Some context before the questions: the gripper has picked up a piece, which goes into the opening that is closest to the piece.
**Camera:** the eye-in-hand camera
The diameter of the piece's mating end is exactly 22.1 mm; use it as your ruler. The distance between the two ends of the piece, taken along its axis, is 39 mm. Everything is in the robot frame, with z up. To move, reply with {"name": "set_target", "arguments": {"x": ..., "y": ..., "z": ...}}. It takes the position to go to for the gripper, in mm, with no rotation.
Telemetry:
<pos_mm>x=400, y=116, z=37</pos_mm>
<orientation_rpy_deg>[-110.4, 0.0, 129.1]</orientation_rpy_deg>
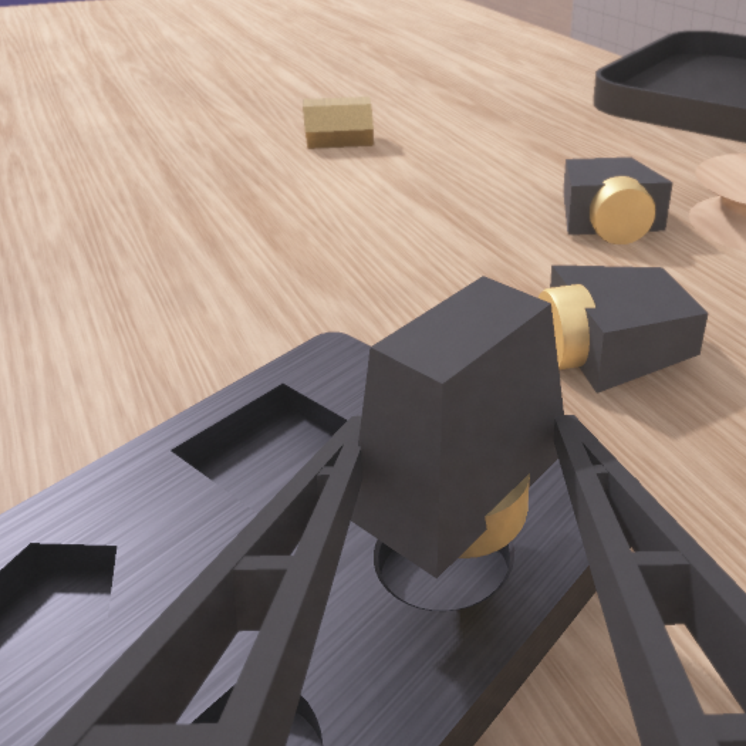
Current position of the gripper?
x=400, y=116, z=37
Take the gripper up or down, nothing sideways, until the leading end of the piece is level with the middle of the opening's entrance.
{"name": "set_target", "arguments": {"x": 400, "y": 116, "z": 26}}
